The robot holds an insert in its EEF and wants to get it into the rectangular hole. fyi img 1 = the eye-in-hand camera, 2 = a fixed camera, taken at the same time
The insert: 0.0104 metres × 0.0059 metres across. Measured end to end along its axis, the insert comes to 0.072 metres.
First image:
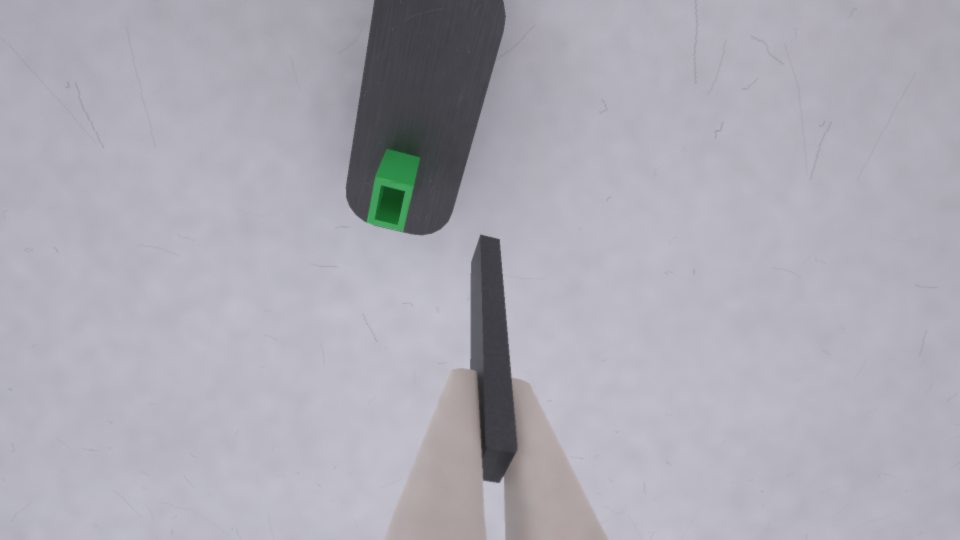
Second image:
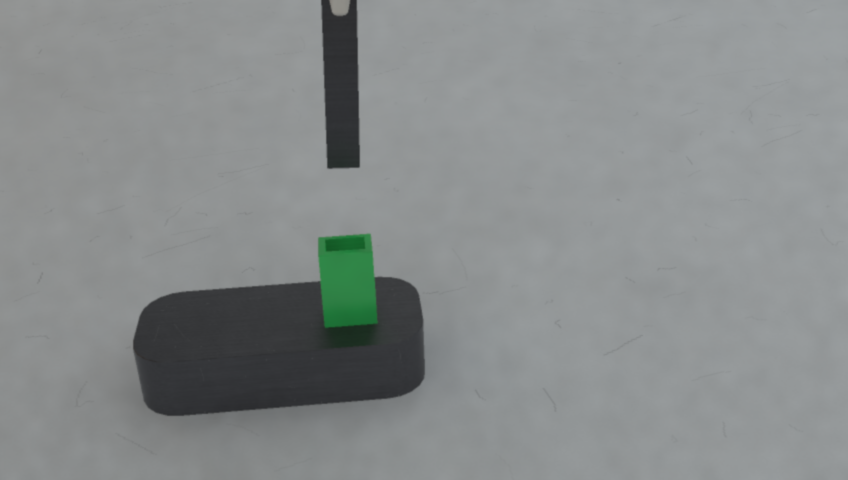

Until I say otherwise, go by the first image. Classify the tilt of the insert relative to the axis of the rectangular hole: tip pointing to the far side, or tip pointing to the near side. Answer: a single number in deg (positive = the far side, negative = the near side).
-2.5
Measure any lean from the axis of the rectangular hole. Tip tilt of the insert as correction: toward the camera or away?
As correction, the tip should be tilted 2.5° away from the camera.
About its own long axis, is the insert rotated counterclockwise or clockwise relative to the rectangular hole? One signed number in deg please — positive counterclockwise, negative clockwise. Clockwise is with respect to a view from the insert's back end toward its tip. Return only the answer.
0.0
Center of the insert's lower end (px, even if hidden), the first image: (485, 250)
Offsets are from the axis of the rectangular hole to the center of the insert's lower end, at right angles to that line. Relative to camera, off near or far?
Far
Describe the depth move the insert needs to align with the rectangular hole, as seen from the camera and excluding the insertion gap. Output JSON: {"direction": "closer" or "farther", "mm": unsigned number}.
{"direction": "closer", "mm": 5}
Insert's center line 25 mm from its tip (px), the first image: (487, 303)
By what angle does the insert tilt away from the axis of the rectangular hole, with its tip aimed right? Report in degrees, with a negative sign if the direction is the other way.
0.3
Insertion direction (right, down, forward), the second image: [0.03, 0.87, 0.49]
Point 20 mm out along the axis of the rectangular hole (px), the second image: (340, 183)
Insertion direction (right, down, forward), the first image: [-0.02, -0.54, 0.84]
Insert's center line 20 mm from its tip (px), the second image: (341, 106)
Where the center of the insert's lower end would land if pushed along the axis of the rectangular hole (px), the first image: (483, 231)
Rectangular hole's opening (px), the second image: (344, 244)
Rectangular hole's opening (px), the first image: (389, 205)
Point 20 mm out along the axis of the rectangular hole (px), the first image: (380, 236)
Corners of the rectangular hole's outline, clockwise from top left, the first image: (380, 185), (405, 191), (397, 225), (374, 219)
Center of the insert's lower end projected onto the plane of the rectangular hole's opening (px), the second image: (345, 197)
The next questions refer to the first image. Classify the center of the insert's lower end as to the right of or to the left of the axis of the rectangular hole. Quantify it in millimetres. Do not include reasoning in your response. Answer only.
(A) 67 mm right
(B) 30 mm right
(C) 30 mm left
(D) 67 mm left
B
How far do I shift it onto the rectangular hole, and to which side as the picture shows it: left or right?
30 mm to the left
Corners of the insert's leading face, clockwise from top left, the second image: (328, 162), (358, 161), (358, 167), (328, 168)
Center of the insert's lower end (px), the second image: (343, 165)
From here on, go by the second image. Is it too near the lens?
No
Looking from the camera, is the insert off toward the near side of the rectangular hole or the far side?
Far side
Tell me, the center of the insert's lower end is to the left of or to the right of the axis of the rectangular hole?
Right
